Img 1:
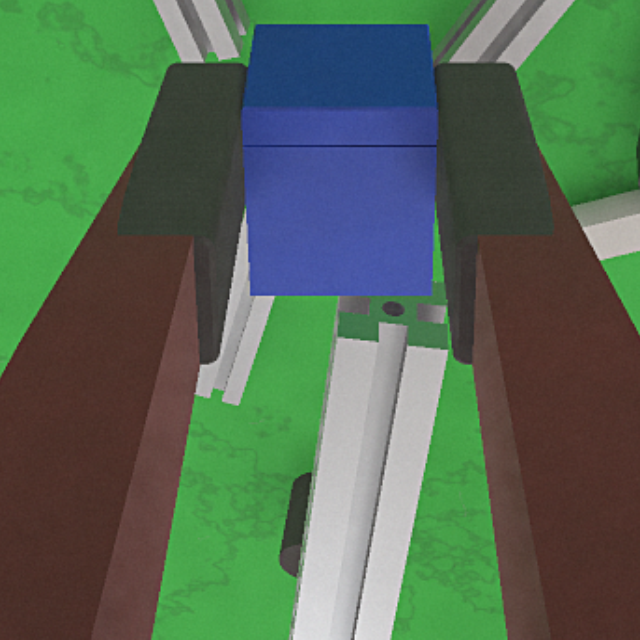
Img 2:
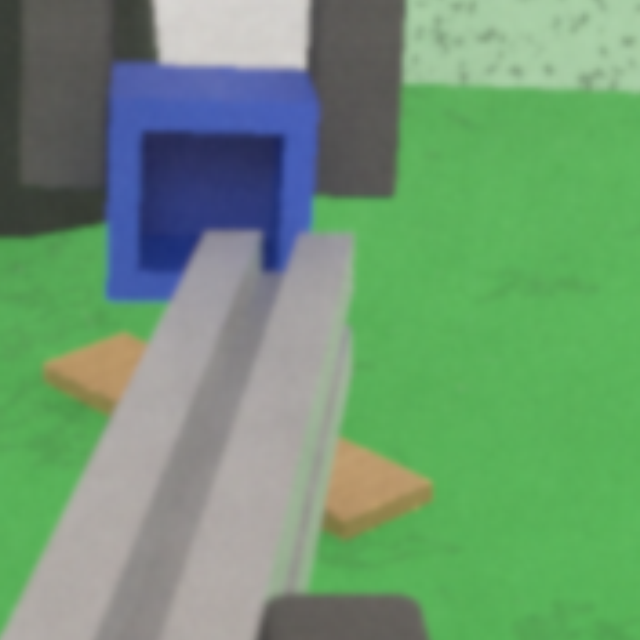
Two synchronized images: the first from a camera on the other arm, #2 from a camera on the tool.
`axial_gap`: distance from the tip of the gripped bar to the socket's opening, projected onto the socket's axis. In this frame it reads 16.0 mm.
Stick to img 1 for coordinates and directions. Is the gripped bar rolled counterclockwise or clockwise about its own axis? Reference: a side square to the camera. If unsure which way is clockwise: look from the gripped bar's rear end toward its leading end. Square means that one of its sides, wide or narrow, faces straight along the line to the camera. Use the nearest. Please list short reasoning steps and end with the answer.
Across its leading end, its midline runs from (339, 302) to (446, 315)
Square to the camera, that would run from (340, 299) to (446, 318)
So it's rolled about 6° clockwise
=> clockwise

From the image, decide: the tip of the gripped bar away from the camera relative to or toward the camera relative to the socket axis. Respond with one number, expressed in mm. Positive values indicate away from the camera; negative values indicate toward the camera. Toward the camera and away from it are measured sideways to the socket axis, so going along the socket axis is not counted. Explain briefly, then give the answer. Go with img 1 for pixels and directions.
Leading end at (393, 308), socket at (342, 243)
Gap along the axis ≈ 16.0 mm
Pushed straight in, it lands at (394, 212)
Its miss has a component of 31.2 px away from the camera
Scale that way ≈ 4.35 px/mm
Offset = 31.2 / 4.35 = 7.2 mm
=> 7.2

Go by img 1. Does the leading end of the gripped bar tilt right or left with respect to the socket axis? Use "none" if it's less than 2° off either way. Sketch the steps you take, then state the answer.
Leading end at (393, 308)
50 mm back along its center line: (350, 559)
If it were straight, that would be at (389, 562)
The difference has a component of 39.0 px left
At about 6.37 px/mm, that's 39.0 / 6.37 = 6.1 mm
Its rear end leans asin(6.1 / 50) = 7° that way, so its leading end points right
=> right

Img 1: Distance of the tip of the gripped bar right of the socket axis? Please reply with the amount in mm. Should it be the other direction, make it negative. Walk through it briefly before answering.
Leading end at (393, 308), socket at (342, 243)
Gap along the axis ≈ 16.0 mm
Pushed straight in, it lands at (394, 212)
Its miss has a component of 52.7 px right
Scale that way ≈ 7.67 px/mm
Offset = 52.7 / 7.67 = 6.9 mm
=> 6.9

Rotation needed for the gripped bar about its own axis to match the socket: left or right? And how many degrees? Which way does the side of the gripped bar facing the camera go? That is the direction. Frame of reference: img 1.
right, 2°

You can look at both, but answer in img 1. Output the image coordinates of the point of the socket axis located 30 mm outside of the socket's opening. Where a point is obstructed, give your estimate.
(343, 420)

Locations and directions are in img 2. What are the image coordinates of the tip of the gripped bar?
(278, 304)

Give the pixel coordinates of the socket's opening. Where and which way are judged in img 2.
(210, 203)

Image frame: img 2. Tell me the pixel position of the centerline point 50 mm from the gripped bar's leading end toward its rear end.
(233, 440)

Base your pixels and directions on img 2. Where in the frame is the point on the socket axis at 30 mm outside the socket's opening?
(217, 263)

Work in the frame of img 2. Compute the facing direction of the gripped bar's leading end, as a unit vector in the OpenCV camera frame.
[0.12, -0.38, 0.92]

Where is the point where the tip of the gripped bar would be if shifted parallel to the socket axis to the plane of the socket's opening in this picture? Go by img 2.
(272, 270)

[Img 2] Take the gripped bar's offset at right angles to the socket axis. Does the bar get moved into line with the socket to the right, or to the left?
left

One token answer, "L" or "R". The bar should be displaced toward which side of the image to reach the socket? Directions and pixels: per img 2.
L

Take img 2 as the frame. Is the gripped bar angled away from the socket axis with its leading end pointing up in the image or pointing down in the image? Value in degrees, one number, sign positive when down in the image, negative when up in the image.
0
